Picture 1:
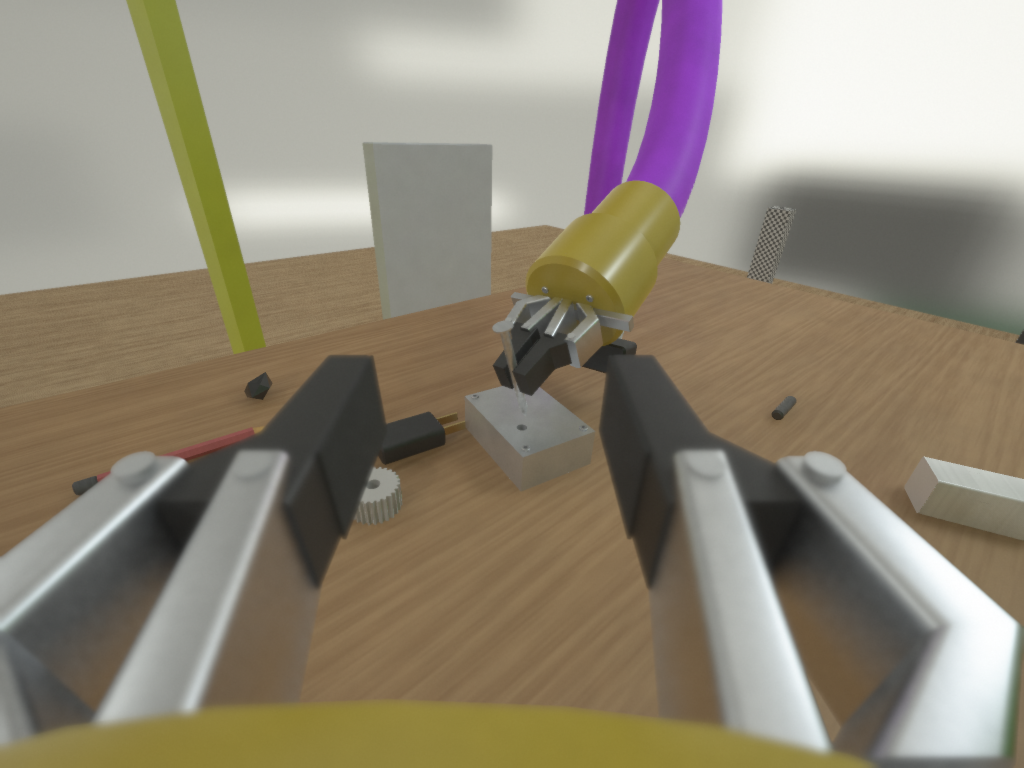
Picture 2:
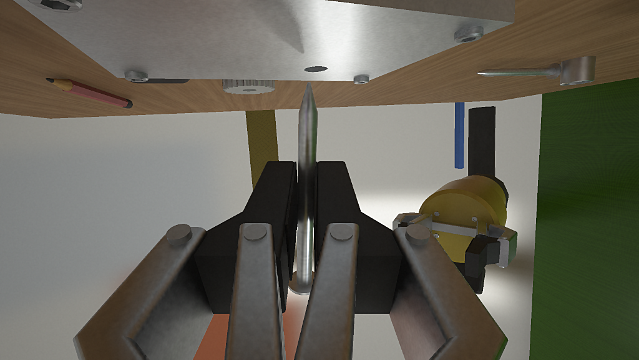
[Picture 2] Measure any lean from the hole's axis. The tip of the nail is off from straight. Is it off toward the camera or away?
toward
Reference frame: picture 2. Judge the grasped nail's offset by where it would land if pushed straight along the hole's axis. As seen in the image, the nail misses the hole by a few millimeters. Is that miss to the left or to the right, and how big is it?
To the left, 2.1 mm
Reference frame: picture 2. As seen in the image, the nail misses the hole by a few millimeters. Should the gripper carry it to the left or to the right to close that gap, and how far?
To the right, 2.1 mm
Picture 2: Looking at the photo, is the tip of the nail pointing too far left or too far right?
It's pointing too far right.
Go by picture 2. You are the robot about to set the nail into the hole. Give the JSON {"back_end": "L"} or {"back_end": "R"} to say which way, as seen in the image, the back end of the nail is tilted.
{"back_end": "L"}
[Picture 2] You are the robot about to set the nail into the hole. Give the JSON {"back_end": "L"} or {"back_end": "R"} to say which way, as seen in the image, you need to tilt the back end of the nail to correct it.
{"back_end": "R"}
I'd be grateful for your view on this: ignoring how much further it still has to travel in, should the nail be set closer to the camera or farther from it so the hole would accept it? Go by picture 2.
farther
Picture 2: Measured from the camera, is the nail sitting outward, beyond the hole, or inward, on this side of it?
Inward
